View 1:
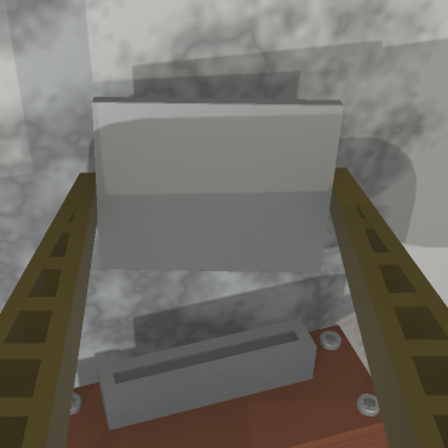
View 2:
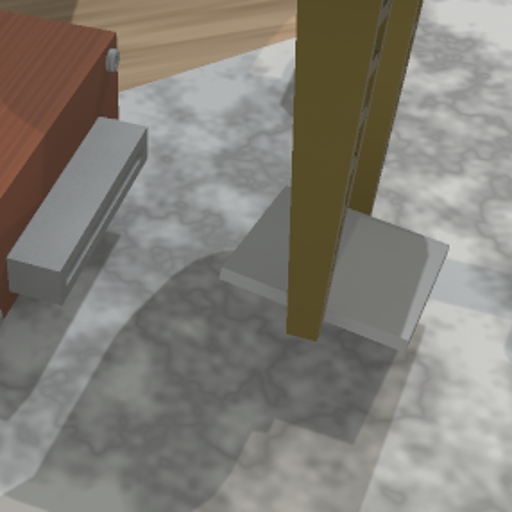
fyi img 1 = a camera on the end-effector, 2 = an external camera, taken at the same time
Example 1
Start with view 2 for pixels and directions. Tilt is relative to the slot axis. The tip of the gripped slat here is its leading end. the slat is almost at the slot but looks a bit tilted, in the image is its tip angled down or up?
its tip is angled up.

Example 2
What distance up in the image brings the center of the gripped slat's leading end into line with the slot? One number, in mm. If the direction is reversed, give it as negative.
-4

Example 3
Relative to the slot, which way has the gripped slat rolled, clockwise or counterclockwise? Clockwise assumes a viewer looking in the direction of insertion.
clockwise

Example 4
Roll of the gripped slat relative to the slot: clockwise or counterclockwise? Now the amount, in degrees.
clockwise, 16°

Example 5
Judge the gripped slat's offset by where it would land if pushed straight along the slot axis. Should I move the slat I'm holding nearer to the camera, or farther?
I should move it farther.
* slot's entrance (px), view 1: (207, 356)
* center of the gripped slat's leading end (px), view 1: (209, 267)
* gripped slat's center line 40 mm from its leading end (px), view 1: (216, 111)
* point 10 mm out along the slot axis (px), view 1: (207, 331)
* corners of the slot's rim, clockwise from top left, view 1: (112, 373), (293, 329), (299, 339), (115, 384)
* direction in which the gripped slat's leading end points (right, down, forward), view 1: [0.00, 0.88, 0.47]
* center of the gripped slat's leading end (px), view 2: (254, 228)
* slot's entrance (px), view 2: (107, 210)
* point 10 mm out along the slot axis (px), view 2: (144, 220)
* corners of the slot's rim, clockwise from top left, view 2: (142, 145), (142, 156), (67, 284), (66, 273)
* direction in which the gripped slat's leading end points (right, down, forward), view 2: [-0.88, -0.32, 0.35]
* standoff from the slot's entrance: 37 mm
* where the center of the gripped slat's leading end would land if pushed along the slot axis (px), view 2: (108, 193)
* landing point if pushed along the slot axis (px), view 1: (209, 370)
